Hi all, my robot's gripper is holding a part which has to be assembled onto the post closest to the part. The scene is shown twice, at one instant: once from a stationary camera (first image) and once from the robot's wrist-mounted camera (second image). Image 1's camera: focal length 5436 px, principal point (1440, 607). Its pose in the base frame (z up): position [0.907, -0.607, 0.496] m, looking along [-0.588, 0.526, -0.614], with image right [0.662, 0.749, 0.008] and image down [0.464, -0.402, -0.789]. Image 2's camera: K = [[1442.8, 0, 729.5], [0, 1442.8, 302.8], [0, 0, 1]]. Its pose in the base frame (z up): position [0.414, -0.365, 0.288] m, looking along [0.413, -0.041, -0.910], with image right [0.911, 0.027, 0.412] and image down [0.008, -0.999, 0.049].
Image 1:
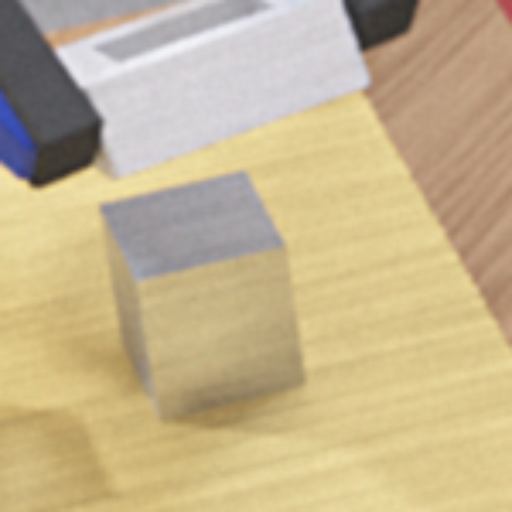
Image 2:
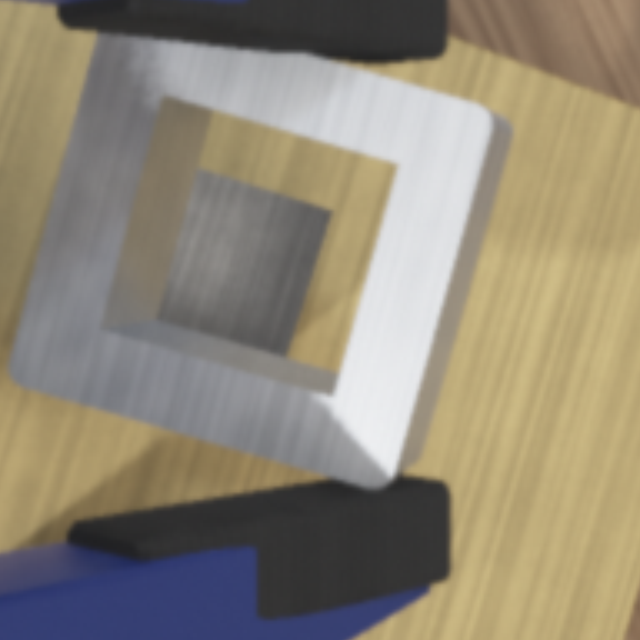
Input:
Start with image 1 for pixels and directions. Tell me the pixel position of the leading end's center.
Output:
(217, 117)
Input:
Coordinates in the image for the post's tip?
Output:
(191, 224)
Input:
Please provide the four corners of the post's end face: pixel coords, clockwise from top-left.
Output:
(97, 204), (245, 169), (286, 245), (136, 281)
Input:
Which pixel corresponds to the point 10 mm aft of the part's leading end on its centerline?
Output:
(186, 34)
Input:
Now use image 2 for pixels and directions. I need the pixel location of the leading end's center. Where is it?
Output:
(292, 244)
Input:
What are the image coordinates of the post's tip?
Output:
(212, 270)
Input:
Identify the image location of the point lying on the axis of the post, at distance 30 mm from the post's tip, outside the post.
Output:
(248, 282)
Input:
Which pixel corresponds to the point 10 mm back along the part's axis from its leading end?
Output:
(252, 246)
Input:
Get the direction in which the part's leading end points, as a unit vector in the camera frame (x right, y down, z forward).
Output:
[0.00, -0.06, 1.00]
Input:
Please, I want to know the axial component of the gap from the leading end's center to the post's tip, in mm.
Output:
16 mm
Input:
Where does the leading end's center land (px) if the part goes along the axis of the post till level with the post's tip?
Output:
(269, 242)
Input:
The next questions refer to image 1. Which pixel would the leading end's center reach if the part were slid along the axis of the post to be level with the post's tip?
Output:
(235, 234)
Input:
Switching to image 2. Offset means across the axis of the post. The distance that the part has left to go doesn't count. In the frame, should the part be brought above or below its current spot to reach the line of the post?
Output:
Below
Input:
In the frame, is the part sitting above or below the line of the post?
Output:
Above
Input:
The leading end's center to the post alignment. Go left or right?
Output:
left
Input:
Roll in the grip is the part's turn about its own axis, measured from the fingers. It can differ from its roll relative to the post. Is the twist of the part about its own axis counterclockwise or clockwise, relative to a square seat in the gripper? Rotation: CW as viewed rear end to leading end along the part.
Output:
clockwise
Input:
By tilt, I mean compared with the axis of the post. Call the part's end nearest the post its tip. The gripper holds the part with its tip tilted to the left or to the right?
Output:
The tip is tilted to the right.
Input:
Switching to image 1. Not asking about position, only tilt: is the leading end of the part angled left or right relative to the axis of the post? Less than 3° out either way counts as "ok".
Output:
right
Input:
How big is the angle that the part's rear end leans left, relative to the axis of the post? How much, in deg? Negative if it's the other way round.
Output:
11.4
